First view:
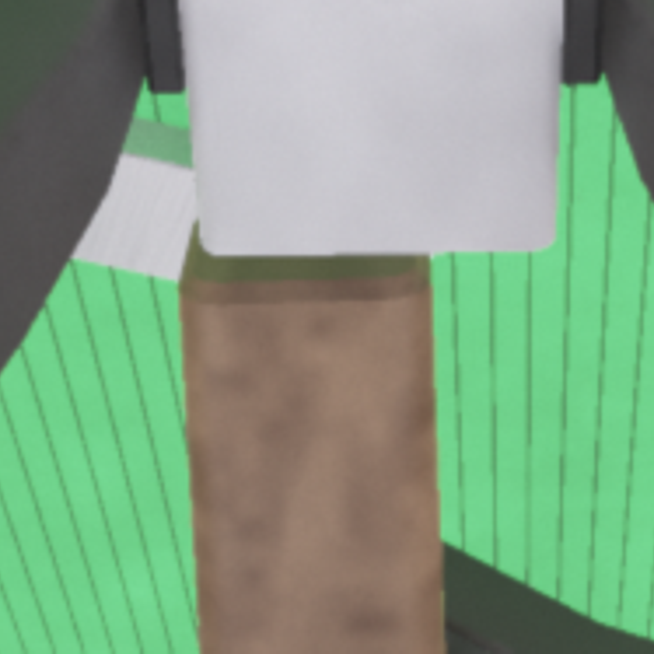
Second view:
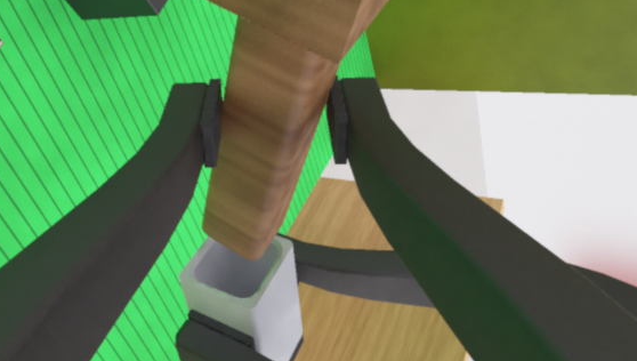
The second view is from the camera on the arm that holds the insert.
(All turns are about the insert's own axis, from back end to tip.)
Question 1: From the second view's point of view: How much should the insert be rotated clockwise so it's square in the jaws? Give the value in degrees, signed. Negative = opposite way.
-29
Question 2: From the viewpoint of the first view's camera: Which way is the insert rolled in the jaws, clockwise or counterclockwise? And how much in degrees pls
29 degrees counterclockwise
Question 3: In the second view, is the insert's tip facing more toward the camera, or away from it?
Away
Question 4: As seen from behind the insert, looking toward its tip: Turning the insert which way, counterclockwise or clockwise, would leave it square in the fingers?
Counterclockwise
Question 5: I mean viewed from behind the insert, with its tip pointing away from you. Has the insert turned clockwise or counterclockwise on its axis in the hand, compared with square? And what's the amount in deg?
29 degrees clockwise
